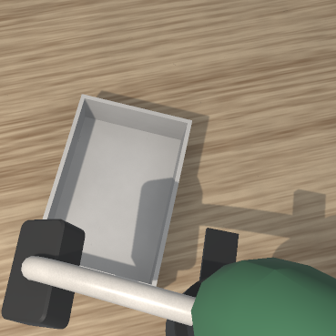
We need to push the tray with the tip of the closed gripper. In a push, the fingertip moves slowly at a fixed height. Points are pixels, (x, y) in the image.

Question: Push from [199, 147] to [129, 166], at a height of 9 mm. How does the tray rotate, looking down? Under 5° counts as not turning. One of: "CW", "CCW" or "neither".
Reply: CCW
